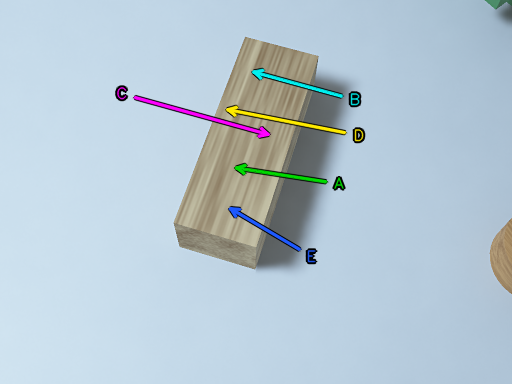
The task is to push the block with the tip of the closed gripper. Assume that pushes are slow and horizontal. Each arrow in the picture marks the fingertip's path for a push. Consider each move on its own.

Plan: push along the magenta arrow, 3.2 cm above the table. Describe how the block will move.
It slides, and turns clockwise by about 35° (seen from above).

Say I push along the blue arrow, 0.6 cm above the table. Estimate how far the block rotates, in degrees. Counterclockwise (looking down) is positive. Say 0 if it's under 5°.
-27

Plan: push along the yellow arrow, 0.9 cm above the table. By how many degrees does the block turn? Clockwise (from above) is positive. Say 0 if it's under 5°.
-43

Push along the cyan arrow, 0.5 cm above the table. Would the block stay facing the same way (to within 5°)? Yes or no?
No
